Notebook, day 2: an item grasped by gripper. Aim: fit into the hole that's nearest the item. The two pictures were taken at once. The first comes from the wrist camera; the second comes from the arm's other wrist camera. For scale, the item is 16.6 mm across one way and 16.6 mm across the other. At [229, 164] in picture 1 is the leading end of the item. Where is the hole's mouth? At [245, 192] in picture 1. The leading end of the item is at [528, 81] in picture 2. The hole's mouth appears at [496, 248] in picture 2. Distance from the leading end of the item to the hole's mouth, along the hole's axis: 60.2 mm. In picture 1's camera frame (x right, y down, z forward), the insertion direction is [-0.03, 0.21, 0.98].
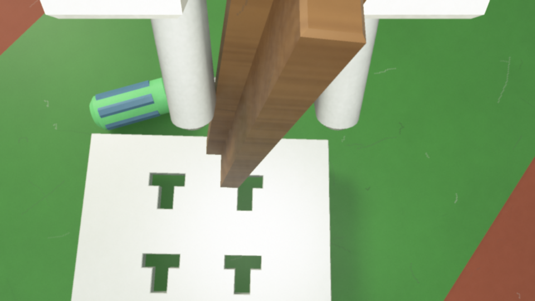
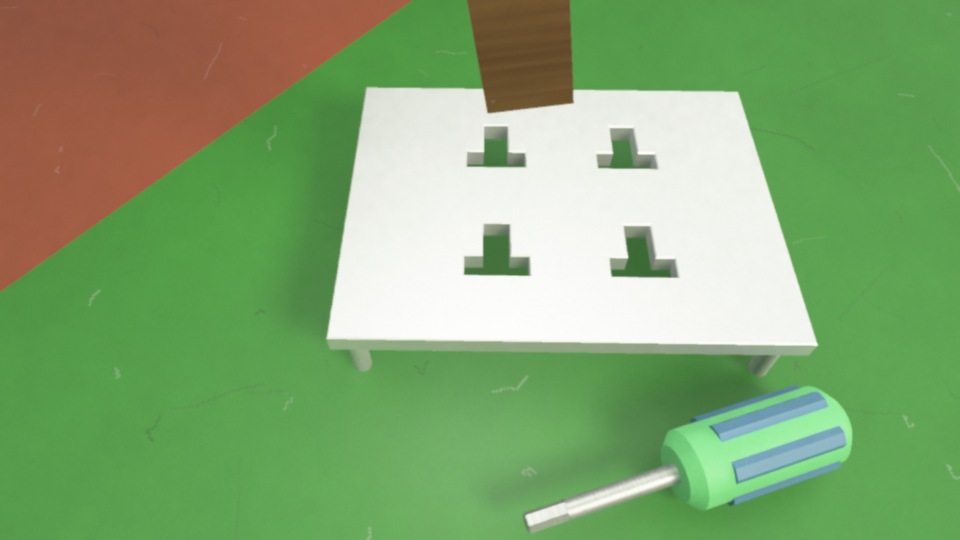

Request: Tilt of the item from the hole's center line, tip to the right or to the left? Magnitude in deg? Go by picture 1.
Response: 8.8 degrees left

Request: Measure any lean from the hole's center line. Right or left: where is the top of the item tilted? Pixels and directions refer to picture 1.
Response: right

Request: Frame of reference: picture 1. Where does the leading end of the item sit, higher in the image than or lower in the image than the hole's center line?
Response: higher
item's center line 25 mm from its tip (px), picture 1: [237, 147]
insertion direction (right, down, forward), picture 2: [0.00, 0.57, 0.82]
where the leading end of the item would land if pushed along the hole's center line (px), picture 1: [236, 185]
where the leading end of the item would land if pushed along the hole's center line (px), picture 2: [513, 258]
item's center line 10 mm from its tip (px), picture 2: [523, 40]

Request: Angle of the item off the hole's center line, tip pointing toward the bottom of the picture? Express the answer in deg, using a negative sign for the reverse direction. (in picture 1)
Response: 0.9

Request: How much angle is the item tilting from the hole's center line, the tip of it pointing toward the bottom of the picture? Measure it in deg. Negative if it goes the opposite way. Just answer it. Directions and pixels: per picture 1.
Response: 0.9
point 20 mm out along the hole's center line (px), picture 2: [499, 200]

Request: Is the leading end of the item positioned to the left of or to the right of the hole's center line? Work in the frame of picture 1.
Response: left
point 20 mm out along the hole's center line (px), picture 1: [244, 188]

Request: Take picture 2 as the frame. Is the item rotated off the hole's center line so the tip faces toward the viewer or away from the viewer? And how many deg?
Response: 1.7 degrees away
